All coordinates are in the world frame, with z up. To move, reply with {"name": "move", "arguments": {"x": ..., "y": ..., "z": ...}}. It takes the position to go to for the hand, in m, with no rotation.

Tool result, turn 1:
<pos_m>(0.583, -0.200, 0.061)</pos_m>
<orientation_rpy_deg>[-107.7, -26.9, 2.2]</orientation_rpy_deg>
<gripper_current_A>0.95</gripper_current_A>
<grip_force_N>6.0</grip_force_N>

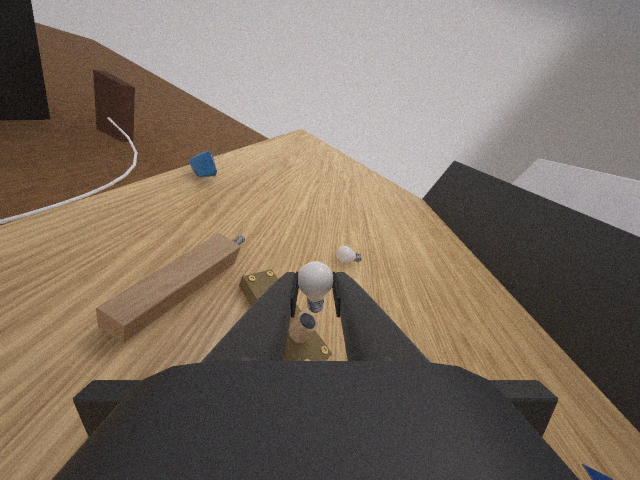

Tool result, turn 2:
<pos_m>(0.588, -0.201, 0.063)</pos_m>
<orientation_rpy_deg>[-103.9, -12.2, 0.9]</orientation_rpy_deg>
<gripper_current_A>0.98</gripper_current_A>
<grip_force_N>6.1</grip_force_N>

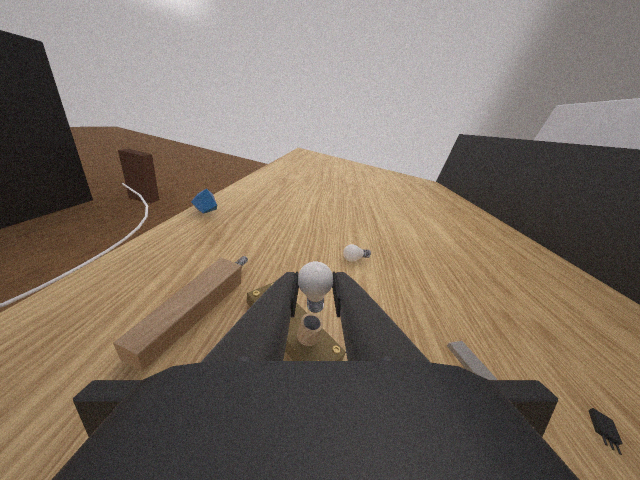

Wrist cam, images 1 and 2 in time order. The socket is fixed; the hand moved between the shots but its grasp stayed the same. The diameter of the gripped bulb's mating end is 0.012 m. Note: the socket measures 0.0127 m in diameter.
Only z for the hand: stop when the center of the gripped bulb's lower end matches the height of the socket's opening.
{"name": "move", "arguments": {"x": 0.588, "y": -0.201, "z": 0.051}}
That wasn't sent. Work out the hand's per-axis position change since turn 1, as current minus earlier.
(0.005, -0.001, 0.002)
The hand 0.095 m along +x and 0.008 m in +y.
{"name": "move", "arguments": {"x": 0.683, "y": -0.193, "z": 0.063}}
